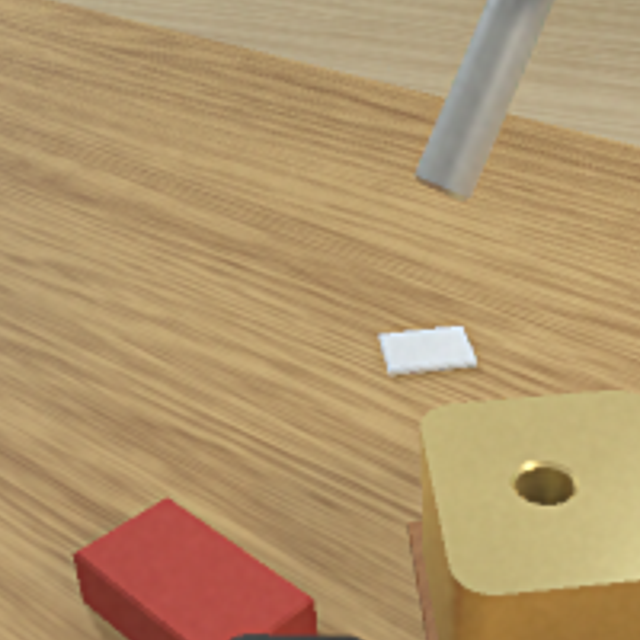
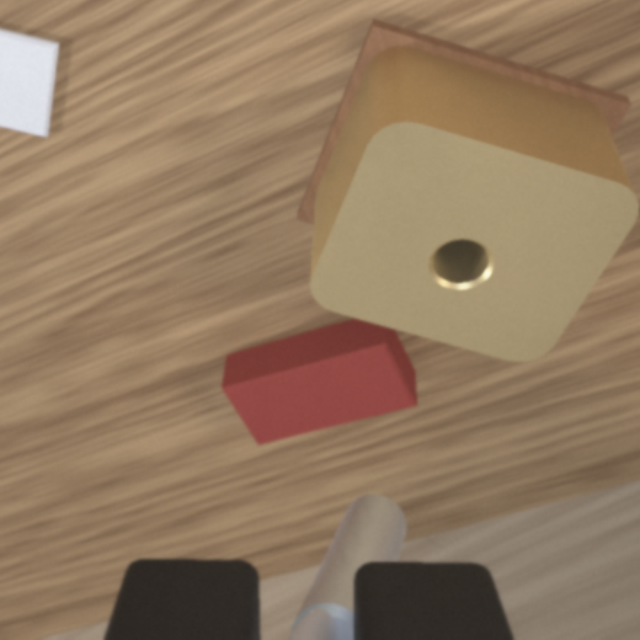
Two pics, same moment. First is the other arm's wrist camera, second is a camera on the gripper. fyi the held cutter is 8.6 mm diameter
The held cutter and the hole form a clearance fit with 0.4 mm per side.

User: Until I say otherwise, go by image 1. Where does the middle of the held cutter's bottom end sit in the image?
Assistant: (440, 192)
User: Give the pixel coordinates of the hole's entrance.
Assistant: (545, 482)
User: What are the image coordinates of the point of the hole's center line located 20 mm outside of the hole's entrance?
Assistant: (551, 374)
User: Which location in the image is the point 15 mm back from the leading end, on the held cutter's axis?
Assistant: (482, 92)
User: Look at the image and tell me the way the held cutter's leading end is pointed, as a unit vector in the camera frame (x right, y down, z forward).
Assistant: [-0.39, 0.92, 0.09]
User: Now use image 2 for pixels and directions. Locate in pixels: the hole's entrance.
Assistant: (461, 264)
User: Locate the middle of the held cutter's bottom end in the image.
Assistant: (376, 522)
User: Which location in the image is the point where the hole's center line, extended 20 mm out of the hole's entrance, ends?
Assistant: (471, 344)
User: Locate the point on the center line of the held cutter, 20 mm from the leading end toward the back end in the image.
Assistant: (354, 580)
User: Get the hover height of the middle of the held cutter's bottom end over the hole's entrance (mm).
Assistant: 45.3
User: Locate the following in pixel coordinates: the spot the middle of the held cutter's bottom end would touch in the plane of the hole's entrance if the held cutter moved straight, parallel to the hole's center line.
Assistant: (372, 311)
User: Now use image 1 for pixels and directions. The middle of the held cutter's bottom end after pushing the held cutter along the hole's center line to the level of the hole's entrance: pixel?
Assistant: (440, 450)
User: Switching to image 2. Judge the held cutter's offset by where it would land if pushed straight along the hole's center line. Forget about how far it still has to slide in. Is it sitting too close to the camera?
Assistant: No
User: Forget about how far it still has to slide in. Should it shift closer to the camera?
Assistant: Yes
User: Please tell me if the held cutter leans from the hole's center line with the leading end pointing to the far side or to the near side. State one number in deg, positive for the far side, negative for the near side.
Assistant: 32
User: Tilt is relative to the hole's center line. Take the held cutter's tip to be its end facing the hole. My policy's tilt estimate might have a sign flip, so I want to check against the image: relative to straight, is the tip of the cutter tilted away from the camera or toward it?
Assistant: The tip is tilted away from the camera.
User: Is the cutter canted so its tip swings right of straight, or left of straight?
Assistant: Right
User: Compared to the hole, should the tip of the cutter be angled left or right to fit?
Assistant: Left.
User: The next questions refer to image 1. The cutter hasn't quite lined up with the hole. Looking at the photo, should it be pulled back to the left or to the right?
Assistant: It should be pulled back to the right.
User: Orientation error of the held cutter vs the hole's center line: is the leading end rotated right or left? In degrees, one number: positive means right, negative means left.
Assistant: -22
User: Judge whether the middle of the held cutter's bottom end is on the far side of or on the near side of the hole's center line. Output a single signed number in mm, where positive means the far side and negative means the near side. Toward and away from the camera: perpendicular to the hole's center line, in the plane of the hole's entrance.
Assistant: 7.1
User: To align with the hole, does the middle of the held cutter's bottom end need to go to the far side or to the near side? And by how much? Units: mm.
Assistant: 7.1 mm to the near side
